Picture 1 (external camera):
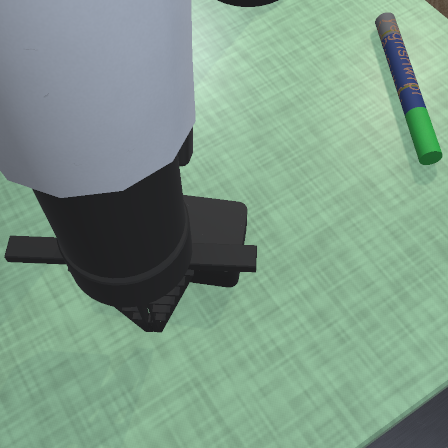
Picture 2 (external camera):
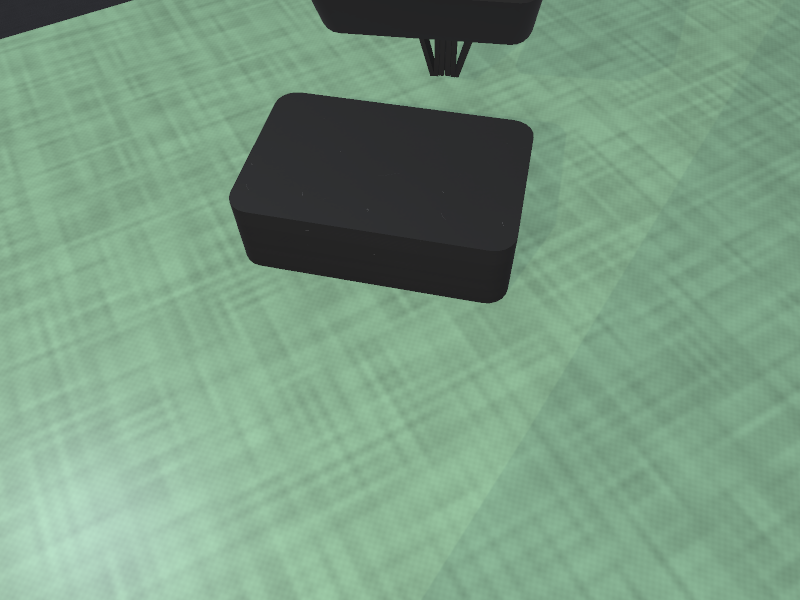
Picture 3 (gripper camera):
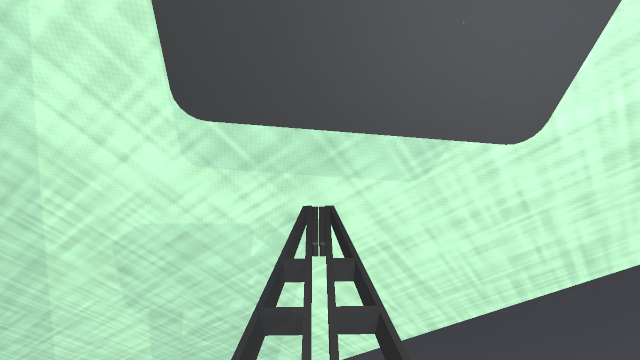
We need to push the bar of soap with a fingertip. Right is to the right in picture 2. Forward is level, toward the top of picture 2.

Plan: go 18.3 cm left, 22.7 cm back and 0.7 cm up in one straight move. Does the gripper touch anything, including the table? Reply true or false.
true
